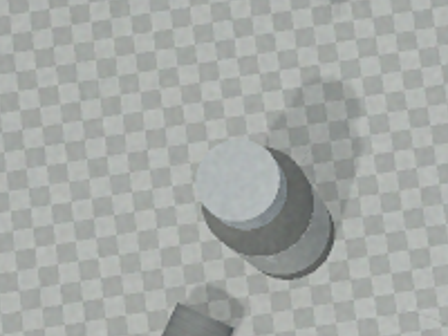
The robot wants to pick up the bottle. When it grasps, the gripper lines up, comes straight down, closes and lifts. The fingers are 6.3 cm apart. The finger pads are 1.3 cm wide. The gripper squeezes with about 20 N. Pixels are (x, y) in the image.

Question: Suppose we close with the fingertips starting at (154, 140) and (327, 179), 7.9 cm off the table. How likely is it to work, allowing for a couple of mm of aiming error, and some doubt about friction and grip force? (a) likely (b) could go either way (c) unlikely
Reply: b
